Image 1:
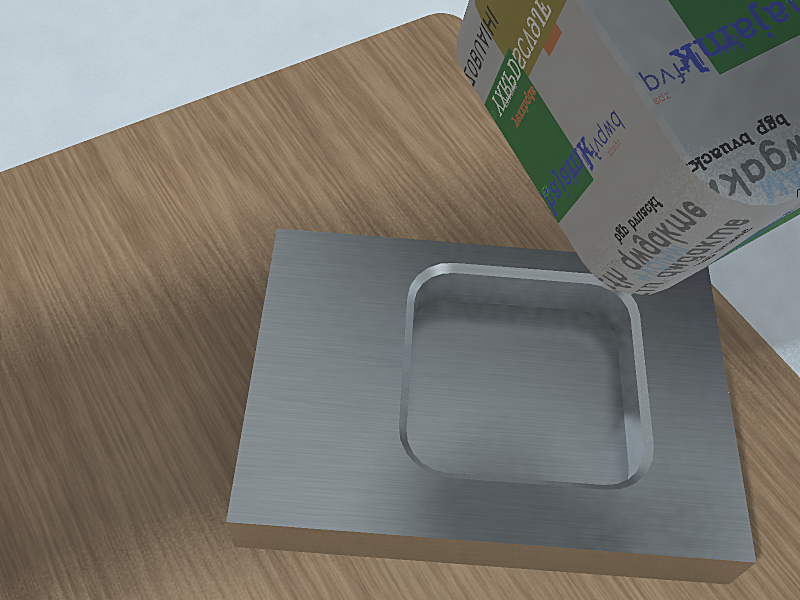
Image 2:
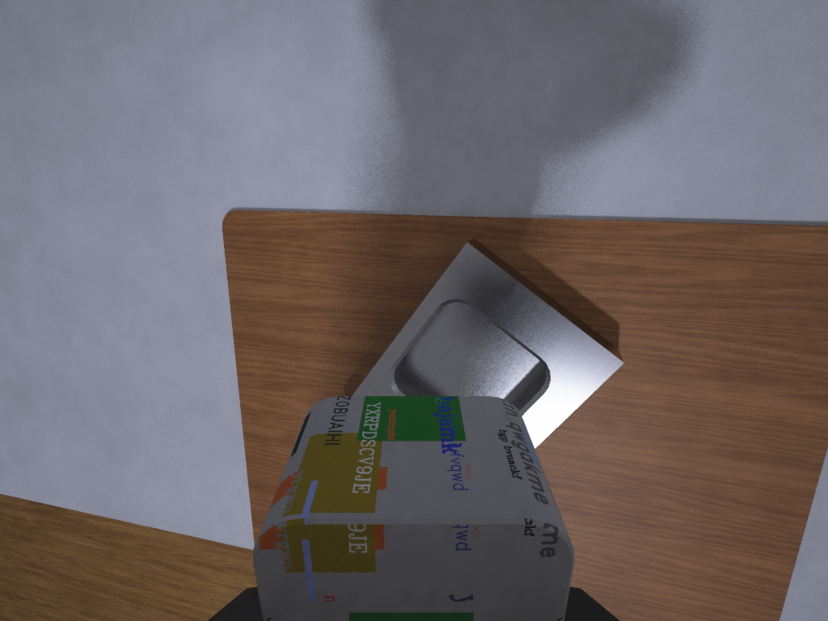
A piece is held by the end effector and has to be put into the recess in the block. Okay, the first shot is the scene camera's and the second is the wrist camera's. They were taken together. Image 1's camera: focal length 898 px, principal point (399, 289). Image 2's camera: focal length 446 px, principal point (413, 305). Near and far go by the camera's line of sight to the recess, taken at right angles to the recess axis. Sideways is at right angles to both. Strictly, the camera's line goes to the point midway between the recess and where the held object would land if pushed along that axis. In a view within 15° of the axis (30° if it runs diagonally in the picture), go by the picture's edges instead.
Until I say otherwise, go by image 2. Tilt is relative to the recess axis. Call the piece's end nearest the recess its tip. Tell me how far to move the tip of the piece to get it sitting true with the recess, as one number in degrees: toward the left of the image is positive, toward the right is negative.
-18°
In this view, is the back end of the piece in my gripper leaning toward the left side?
No
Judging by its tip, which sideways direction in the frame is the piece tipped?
Left
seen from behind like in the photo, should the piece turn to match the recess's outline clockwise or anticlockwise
clockwise
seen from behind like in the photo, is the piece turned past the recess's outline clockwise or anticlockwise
anticlockwise
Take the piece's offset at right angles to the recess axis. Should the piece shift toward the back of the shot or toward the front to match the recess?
Toward the back
